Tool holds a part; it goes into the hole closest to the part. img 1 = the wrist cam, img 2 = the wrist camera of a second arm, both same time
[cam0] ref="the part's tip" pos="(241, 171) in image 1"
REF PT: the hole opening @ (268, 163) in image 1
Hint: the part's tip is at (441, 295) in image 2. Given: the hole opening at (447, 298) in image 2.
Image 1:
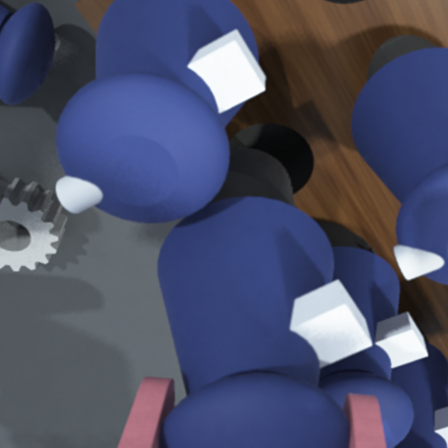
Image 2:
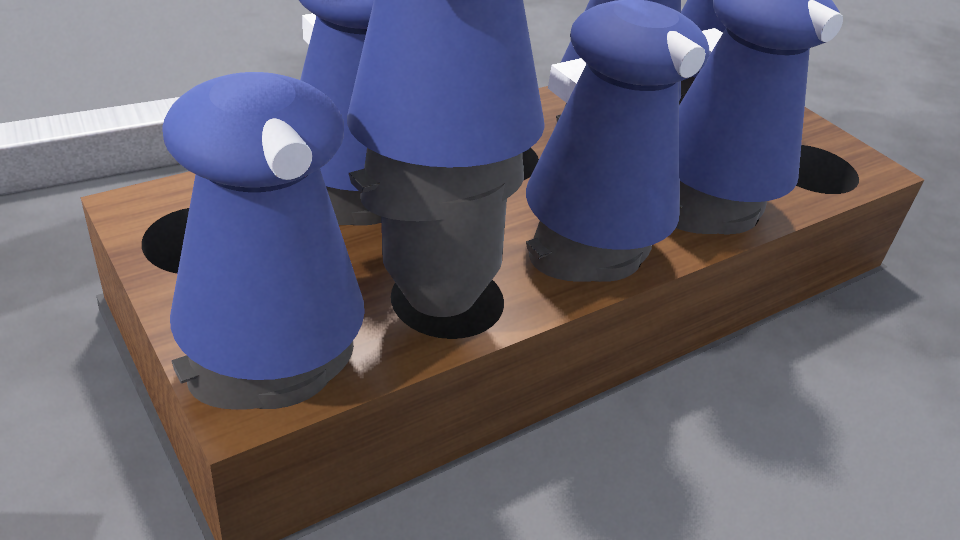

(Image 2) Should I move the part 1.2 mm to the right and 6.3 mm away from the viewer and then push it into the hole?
Not yet. Swing the part's rear end 3° to the right and 4° toward the viewer, pivoting on its tip. Then make that move, and push it straight in.
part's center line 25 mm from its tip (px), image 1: (244, 234)
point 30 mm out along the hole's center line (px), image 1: (266, 243)
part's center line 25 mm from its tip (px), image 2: (444, 177)
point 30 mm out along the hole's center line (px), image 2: (460, 169)
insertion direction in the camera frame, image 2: [-0.09, 0.76, 0.64]
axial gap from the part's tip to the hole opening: 6.3 mm
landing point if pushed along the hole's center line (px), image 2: (439, 320)
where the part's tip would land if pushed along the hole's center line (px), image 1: (242, 156)
